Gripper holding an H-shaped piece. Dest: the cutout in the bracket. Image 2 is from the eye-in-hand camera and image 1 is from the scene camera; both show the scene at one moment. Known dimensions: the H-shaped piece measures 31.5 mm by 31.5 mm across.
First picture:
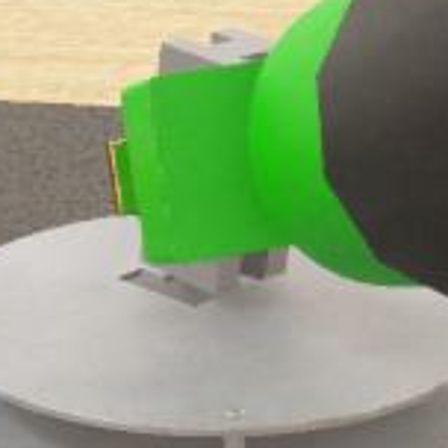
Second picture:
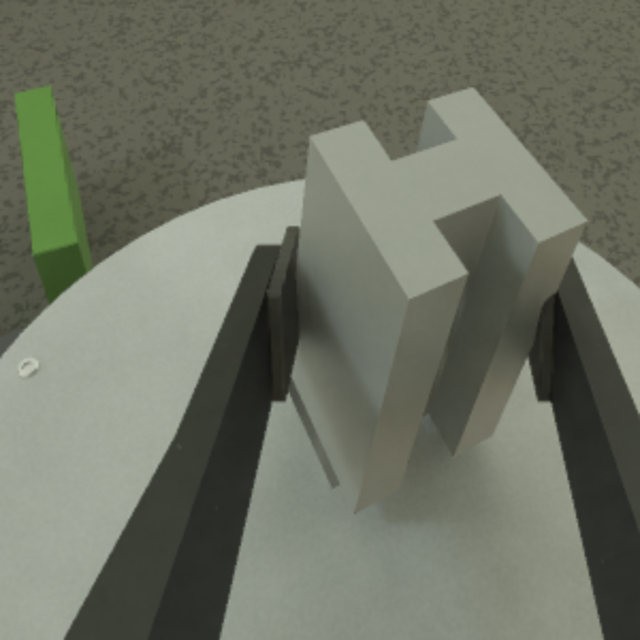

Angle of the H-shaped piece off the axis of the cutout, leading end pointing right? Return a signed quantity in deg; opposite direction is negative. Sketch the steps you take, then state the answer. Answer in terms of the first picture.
Leading end at (212, 266)
50 mm back along its center line: (230, 109)
If it were straight, that would be at (213, 108)
The difference has a component of 16.7 px right
At about 3.41 px/mm, that's 16.7 / 3.41 = 4.9 mm
Its back end leans asin(4.9 / 50) = 6° that way, so its leading end points left
Answer: -6
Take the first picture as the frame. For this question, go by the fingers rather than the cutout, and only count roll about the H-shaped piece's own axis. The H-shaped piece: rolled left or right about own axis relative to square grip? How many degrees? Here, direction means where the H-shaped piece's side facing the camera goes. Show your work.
Across its leading end, its midline runs from (175, 250) to (251, 283)
Square in the fingers, that would run from (197, 247) to (228, 287)
So it's rolled about 30° right
Answer: 30 deg right
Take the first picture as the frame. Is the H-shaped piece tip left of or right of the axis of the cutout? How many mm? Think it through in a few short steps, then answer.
Leading end at (212, 266), cutout at (192, 277)
Gap along the axis ≈ 6.0 mm
Pushed straight in, it lands at (212, 285)
Its miss has a component of 20.0 px right
Scale that way ≈ 3.28 px/mm
Offset = 20.0 / 3.28 = 6.1 mm
Answer: 6.1 mm right
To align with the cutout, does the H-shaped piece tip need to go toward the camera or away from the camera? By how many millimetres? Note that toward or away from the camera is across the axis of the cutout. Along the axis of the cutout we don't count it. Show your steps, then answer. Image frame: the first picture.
The first picture: leading end at (212, 266), cutout at (192, 277)
The second picture: leading end at (387, 399), cutout at (369, 378)
Let g be the gap along the axis, d the offset away from the first picture's camera, and s the offset to the right in the first picture
s ≈ 6.1 mm
In the first picture it looks 3.1 mm out along the axis: 0.93 g + 0.37 d = 3.1
In the second picture it looks -3.9 mm out along the axis: 0.5 g + 0.83 d - 0.25 s = -3.9
Solving: g = 5.9 mm, d = -6.4 mm
Answer: 6.4 mm away
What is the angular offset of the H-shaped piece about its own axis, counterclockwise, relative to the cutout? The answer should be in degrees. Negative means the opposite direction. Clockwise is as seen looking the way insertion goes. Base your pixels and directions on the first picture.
1
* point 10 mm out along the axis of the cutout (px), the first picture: (192, 246)
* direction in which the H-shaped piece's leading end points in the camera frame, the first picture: [-0.09, 0.90, 0.42]
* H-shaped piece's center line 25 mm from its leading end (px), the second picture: (405, 332)
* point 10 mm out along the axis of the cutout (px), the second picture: (370, 351)
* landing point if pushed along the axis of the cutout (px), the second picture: (386, 414)
